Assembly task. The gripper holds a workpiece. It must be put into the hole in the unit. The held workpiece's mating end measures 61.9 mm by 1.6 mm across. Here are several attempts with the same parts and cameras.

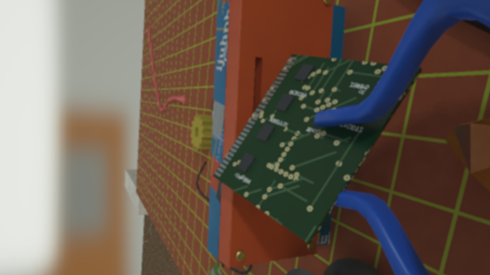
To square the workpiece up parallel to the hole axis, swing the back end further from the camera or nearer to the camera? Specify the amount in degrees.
Nearer, 10°
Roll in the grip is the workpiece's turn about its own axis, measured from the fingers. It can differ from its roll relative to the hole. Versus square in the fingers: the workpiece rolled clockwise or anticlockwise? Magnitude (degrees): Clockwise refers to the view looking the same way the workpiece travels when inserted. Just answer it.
Clockwise, 26°
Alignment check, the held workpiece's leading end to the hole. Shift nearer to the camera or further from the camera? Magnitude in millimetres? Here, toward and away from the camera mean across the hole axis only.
Further, 4.0 mm

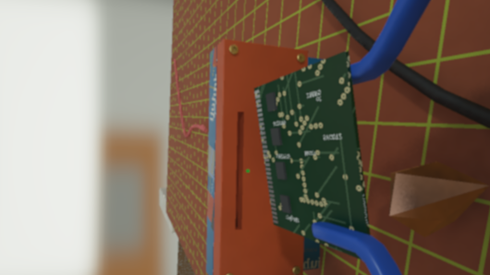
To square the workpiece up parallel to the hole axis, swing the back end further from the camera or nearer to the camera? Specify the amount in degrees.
Nearer, 4°
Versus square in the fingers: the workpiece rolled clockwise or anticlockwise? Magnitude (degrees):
Anticlockwise, 11°

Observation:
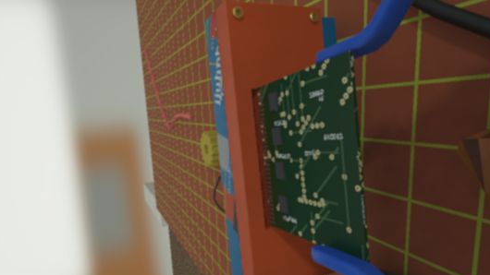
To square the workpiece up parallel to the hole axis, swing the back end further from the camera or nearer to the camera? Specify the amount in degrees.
0°
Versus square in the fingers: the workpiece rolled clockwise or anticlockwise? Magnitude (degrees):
Anticlockwise, 8°
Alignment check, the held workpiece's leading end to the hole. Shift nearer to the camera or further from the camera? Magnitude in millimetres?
Nearer, 0.5 mm

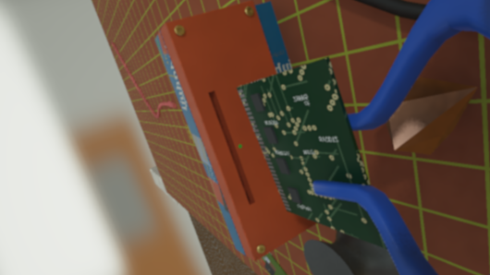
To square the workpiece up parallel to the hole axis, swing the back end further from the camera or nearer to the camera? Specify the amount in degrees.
Nearer, 1°
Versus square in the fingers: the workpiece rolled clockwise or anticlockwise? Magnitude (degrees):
Anticlockwise, 28°
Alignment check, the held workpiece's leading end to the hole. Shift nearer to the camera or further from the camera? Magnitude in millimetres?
Nearer, 2.6 mm

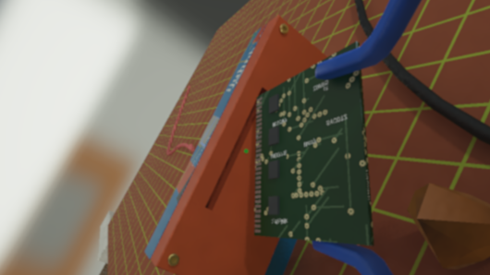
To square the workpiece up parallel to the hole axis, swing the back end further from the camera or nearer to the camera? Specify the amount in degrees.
Nearer, 7°
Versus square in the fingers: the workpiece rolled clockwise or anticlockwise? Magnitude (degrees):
Clockwise, 9°
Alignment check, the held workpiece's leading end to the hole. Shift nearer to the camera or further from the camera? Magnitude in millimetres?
Nearer, 3.3 mm

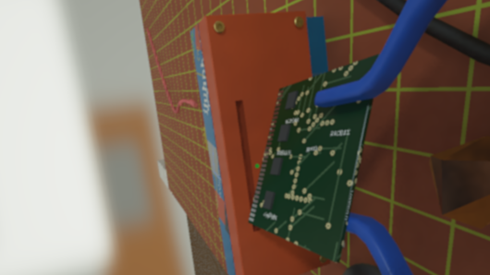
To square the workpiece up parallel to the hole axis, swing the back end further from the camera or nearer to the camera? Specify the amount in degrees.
Nearer, 2°
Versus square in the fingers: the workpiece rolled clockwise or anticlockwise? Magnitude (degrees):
Clockwise, 14°
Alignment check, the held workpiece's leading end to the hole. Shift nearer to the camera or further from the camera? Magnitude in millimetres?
Nearer, 2.0 mm

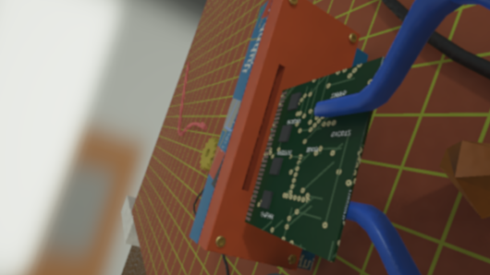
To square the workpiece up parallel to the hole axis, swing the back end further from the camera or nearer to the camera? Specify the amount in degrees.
0°
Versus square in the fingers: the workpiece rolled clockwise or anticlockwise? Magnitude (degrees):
Clockwise, 17°
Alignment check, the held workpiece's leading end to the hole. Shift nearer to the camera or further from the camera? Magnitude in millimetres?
Further, 5.8 mm

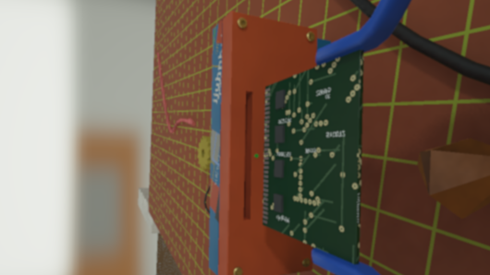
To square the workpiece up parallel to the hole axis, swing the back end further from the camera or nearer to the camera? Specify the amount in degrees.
0°
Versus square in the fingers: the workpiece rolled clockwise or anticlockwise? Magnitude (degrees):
0°
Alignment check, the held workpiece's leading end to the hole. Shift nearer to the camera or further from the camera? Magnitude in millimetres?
0.0 mm
